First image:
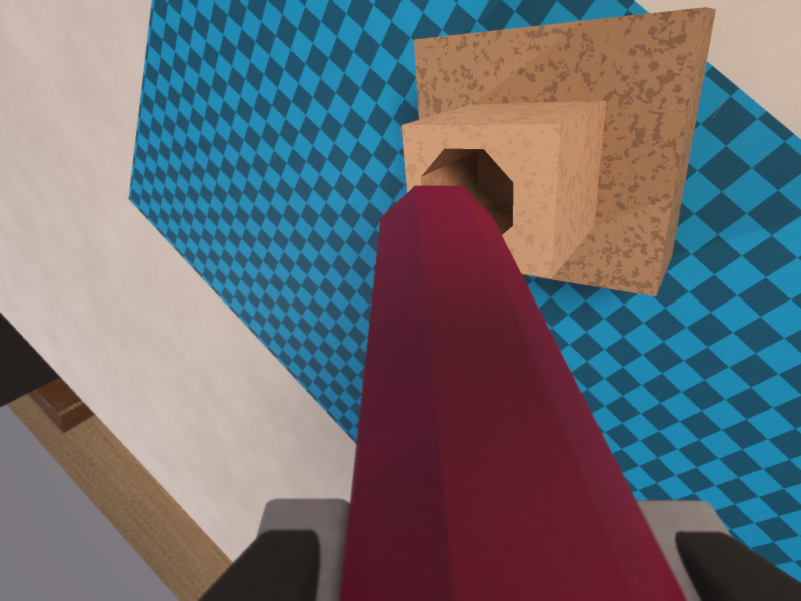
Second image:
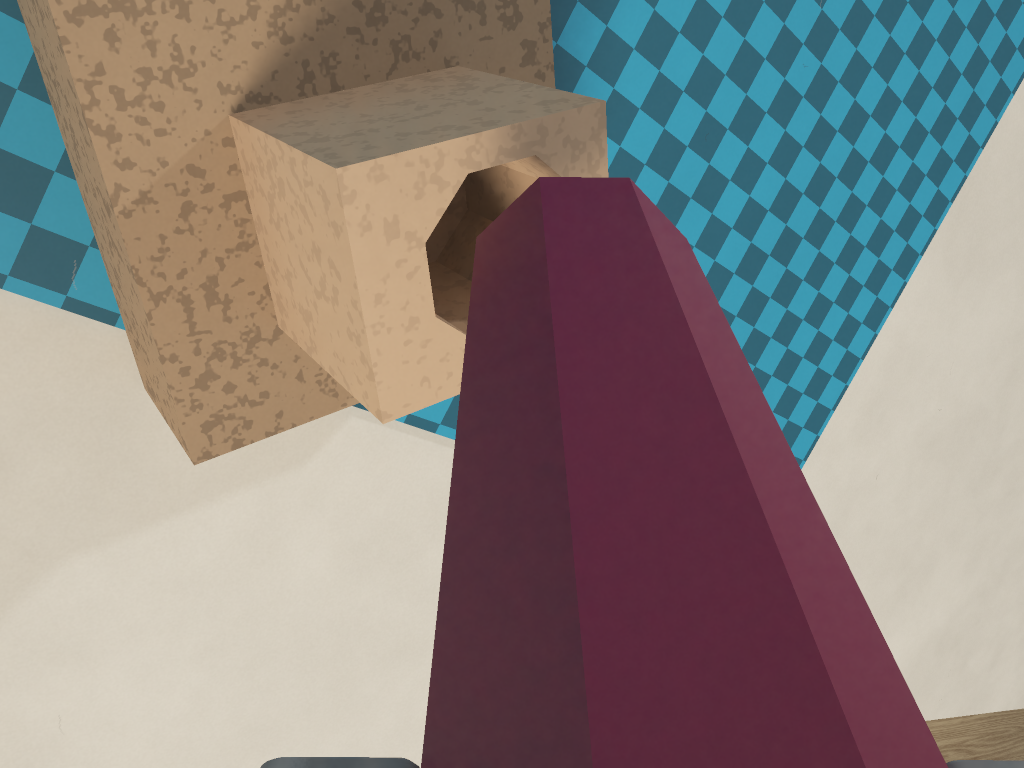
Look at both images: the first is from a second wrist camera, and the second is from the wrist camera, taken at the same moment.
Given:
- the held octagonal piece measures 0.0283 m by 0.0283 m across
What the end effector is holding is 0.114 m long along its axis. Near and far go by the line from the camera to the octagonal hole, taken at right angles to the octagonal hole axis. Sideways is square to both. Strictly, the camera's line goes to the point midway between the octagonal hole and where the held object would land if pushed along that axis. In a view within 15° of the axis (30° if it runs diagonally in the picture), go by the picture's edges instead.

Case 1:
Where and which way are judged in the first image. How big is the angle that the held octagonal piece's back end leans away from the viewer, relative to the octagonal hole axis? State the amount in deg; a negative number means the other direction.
-27.6
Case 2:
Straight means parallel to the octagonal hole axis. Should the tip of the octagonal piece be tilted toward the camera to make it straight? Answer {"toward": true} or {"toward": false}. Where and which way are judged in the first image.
{"toward": true}
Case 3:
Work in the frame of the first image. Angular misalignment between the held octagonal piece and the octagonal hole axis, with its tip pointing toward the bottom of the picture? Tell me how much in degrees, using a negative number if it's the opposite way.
-19.0
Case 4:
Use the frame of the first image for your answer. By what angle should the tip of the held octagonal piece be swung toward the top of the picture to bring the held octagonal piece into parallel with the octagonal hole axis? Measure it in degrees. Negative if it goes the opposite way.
-19.0
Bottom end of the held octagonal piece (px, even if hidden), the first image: x=435, y=239
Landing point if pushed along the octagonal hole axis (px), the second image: x=495, y=236
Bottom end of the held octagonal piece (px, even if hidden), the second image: x=579, y=276
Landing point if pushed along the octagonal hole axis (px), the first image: x=472, y=214
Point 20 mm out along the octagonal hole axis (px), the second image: x=587, y=292
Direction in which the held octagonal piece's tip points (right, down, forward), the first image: [0.00, -0.48, 0.88]
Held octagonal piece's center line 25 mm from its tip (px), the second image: x=593, y=358
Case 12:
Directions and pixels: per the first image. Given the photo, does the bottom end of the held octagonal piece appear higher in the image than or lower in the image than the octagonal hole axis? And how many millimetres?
4.5 mm lower
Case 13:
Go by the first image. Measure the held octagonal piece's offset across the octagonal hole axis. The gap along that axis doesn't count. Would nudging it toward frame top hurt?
No
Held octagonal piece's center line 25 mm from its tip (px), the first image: x=443, y=281
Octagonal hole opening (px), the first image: x=464, y=200
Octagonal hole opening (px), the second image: x=511, y=254
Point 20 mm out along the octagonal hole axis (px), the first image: x=430, y=221
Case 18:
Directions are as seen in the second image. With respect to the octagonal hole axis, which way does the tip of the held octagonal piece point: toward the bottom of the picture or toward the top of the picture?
Up
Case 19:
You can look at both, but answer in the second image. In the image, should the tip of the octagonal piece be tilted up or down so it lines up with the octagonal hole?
down
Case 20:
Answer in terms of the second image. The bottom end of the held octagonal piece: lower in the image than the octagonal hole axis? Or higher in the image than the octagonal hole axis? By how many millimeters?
1.5 mm higher
